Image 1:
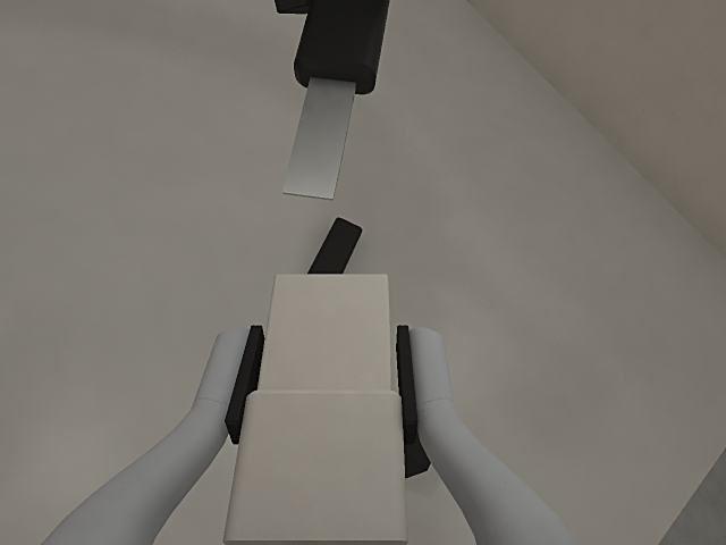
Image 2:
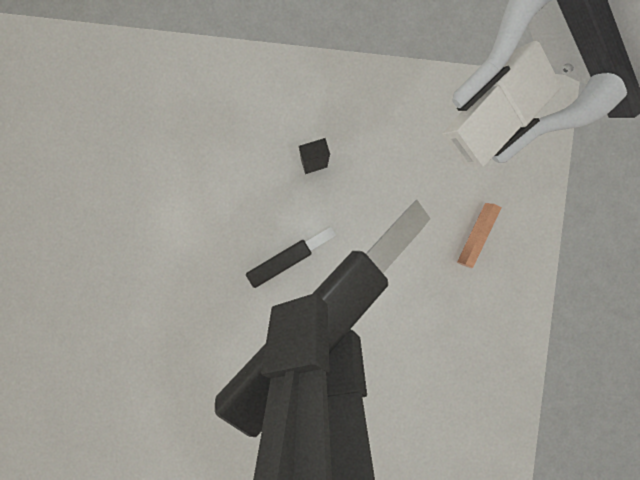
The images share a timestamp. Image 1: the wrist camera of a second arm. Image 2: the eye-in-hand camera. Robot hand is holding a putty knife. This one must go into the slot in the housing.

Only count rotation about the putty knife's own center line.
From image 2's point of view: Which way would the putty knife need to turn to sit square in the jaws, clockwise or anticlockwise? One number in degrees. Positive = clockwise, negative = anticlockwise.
22
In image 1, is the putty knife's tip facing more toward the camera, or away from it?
toward
